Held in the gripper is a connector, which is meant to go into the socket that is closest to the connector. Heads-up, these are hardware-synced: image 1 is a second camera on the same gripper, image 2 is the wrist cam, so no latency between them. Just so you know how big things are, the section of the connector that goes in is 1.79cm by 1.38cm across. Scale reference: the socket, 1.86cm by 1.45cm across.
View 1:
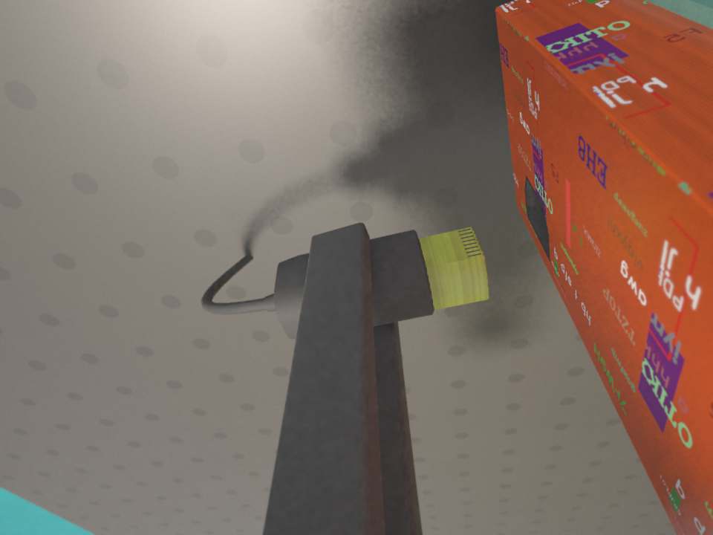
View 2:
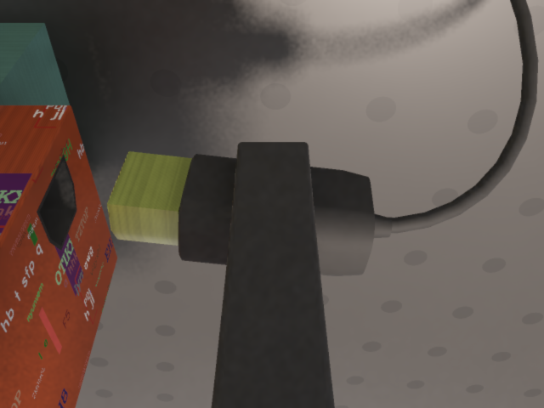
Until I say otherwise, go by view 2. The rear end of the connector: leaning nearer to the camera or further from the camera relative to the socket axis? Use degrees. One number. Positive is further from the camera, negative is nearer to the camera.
2
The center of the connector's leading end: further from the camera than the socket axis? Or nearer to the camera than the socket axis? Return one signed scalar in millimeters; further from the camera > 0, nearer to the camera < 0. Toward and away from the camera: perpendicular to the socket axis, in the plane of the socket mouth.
-7.8
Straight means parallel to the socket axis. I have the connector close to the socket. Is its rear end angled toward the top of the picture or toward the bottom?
Bottom
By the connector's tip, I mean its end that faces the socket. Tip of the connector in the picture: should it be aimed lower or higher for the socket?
lower
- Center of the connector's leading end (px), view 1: (479, 259)
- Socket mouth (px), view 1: (536, 214)
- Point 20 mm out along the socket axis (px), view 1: (461, 234)
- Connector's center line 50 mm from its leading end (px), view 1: (307, 295)
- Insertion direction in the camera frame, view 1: [0.94, -0.24, -0.23]
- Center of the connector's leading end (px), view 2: (120, 198)
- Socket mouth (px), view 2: (60, 206)
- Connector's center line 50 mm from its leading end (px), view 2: (336, 222)
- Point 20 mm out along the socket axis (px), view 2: (142, 206)
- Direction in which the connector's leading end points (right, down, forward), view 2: [-0.99, -0.11, -0.03]
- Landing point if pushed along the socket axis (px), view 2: (46, 198)
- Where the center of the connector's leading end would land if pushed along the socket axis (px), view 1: (542, 243)
